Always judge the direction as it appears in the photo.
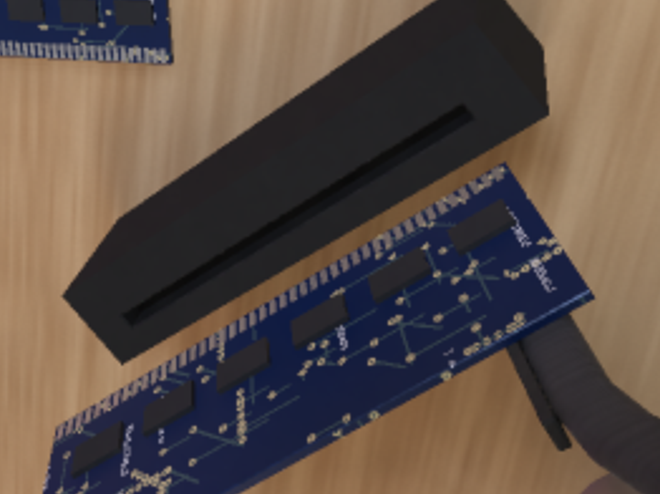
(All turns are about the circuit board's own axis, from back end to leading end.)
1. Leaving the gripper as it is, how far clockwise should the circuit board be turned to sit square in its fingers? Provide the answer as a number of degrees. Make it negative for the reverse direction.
2.6

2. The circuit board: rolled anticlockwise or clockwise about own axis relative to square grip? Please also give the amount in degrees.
Anticlockwise, 2.6 degrees
